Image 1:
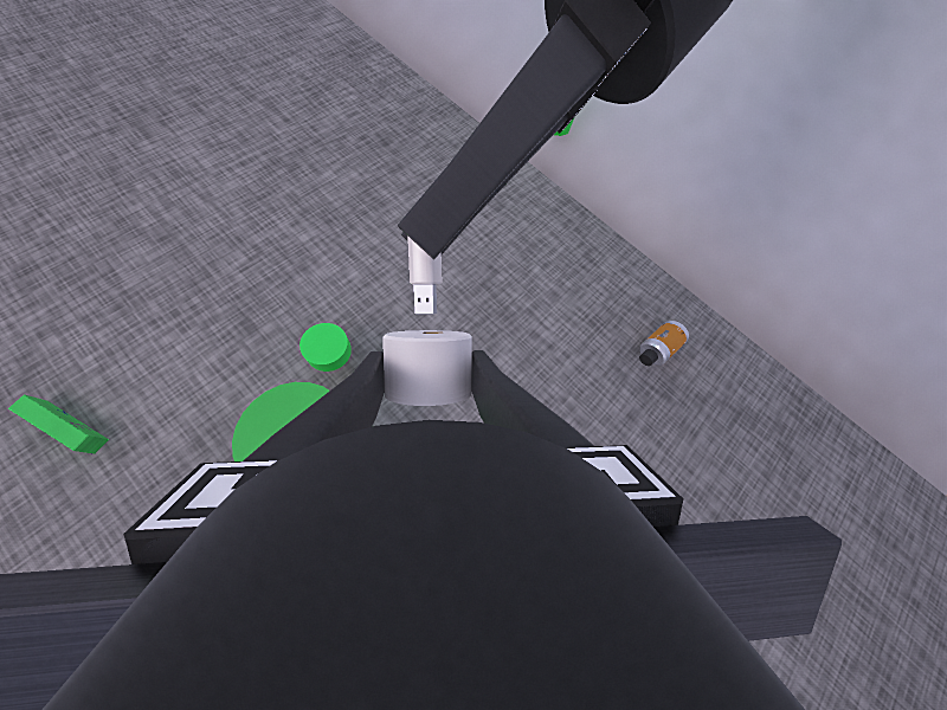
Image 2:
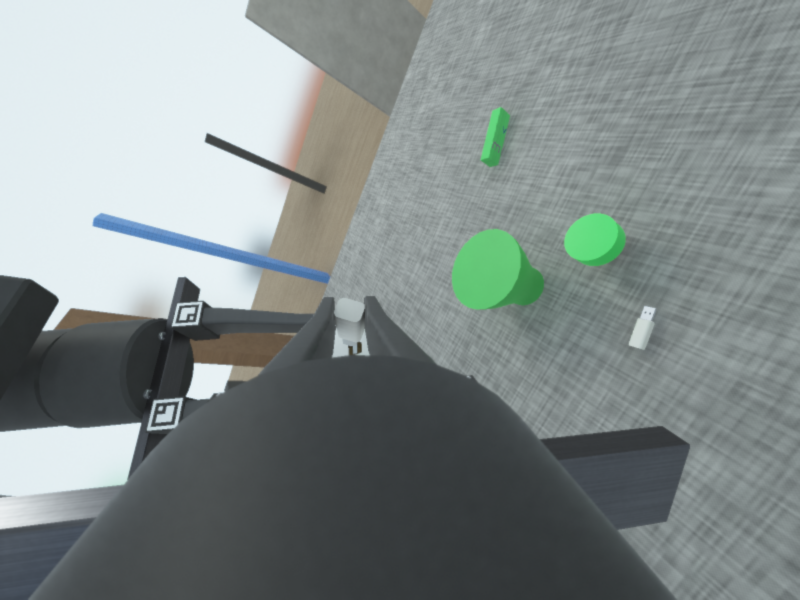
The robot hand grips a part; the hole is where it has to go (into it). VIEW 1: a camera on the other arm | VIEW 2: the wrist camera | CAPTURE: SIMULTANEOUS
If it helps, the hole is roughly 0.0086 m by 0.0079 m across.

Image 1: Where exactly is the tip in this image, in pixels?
(427, 313)

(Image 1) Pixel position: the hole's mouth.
(433, 332)

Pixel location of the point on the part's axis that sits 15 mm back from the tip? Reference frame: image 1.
(426, 276)

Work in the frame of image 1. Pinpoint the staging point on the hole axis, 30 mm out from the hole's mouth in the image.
(432, 259)

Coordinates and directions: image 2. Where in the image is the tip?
(351, 339)

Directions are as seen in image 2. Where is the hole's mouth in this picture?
(355, 347)

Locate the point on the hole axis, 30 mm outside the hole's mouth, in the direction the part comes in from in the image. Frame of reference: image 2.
(355, 329)

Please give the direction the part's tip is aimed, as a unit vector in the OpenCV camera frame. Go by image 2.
[-0.11, 0.46, 0.88]

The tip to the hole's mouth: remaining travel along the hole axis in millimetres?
8.0 mm

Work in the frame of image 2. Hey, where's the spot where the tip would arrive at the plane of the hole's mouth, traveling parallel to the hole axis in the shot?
(351, 343)

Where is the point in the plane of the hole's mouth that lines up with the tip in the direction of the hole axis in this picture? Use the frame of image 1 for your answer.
(427, 332)

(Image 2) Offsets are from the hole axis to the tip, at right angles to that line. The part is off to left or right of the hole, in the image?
Left

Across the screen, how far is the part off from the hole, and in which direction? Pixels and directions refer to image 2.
1.8 mm to the left

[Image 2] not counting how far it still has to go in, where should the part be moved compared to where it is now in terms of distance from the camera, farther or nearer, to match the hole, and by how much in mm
nearer, 2.3 mm

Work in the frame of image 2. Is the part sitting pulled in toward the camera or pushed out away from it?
Pushed out away from the camera, 2.3 mm.

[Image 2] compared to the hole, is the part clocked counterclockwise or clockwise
clockwise

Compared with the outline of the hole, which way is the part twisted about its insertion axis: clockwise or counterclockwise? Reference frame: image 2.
It's twisted clockwise.

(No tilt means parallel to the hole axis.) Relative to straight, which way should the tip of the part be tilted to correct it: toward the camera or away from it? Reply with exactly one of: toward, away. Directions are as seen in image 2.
away

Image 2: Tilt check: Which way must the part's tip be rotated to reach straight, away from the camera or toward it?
The tip must be rotated 1.5° away from the camera.
